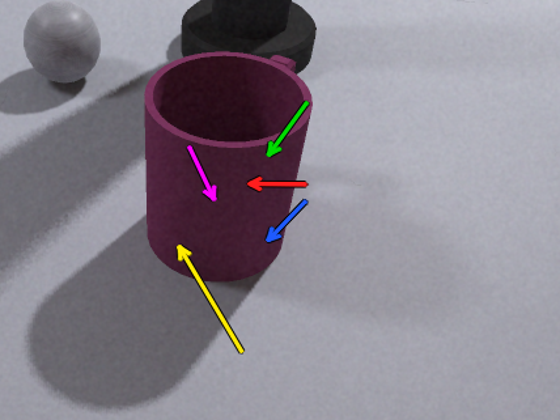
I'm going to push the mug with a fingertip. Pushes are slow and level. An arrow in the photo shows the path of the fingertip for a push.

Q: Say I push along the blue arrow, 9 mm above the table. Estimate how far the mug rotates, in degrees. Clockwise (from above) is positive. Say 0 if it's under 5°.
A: 22
